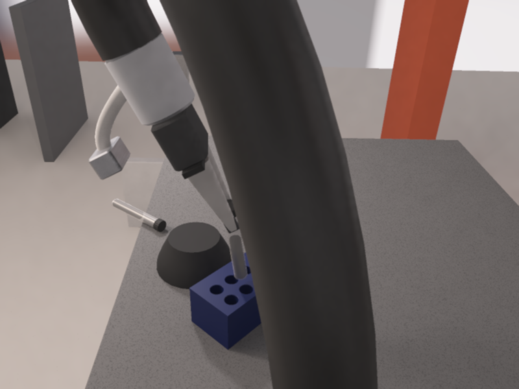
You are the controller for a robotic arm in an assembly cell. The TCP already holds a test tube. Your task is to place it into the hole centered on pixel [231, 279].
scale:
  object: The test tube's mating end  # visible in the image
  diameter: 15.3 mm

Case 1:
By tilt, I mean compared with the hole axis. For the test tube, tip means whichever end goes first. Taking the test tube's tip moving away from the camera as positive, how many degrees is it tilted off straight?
9°
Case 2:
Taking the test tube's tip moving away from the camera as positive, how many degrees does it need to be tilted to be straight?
-9°
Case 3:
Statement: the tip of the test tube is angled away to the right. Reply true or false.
true
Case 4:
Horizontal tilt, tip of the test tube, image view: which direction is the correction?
Left
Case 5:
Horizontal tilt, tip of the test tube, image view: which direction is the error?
Right
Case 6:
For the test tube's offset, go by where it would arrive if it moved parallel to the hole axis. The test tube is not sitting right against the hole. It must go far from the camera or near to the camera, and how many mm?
Far from the camera, by 6.5 mm.
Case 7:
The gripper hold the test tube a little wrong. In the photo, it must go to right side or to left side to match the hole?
Left side
